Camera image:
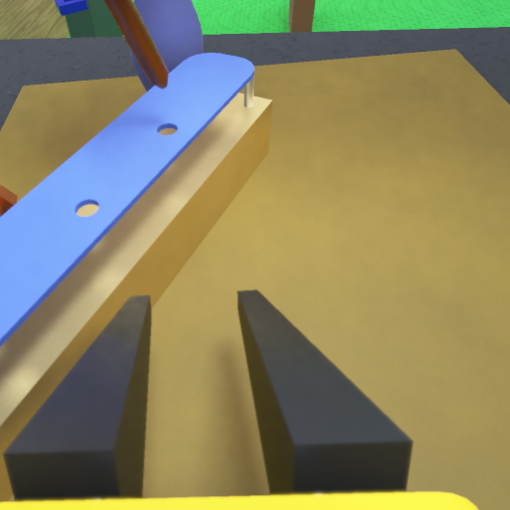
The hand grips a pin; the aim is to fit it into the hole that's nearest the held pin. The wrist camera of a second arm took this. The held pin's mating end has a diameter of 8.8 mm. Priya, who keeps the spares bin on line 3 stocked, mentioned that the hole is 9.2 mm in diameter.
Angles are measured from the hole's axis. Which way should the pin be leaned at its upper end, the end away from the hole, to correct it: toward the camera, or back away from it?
Back away from it
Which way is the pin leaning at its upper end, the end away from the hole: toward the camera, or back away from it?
Toward the camera
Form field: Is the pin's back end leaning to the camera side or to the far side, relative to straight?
The back end leans 5° to the camera side.
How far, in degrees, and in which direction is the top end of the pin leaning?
18° to the left
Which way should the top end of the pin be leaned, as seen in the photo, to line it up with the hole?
Right
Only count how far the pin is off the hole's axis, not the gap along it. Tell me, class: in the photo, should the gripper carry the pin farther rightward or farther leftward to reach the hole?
It should carry it farther leftward.
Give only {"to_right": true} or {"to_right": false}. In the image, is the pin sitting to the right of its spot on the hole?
{"to_right": true}
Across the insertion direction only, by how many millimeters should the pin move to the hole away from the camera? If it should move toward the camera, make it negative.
-1.5 mm
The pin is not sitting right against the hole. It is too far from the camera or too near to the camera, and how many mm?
Too far from the camera, by 1.5 mm.
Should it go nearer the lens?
Yes
